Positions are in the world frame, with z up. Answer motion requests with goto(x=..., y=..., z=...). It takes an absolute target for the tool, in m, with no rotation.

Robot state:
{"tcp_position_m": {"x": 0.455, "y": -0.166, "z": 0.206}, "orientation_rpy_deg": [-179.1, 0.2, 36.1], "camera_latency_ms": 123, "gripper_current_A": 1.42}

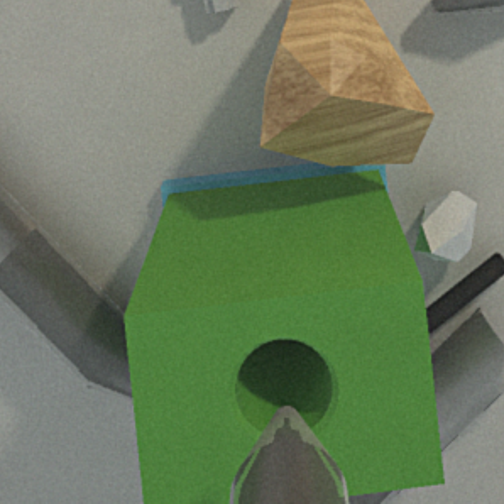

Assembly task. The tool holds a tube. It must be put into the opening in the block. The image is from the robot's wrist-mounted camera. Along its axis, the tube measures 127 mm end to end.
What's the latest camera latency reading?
123 ms

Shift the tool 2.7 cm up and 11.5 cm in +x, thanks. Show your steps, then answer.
Now at {"x": 0.455, "y": -0.166, "z": 0.206}
Move by {"x": 0.115, "y": 0.000, "z": 0.027}
x: 0.455 + 0.115 = 0.570
y: -0.166 + 0.000 = -0.166
z: 0.206 + 0.027 = 0.233
Answer: goto(x=0.570, y=-0.166, z=0.233)
